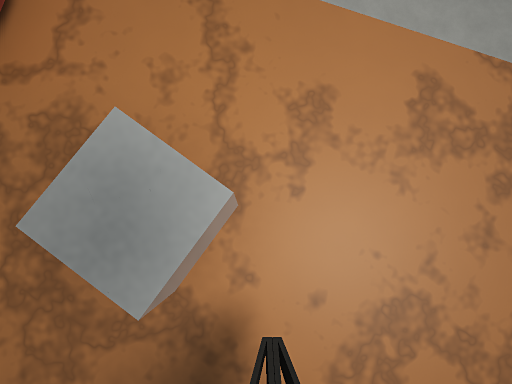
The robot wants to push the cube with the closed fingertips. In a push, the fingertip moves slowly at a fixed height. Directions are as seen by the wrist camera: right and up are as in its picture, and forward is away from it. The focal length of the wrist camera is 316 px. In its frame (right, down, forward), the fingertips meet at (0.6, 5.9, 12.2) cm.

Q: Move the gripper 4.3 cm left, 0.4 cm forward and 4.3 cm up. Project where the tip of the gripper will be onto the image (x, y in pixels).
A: (163, 232)

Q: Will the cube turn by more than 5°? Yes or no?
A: No
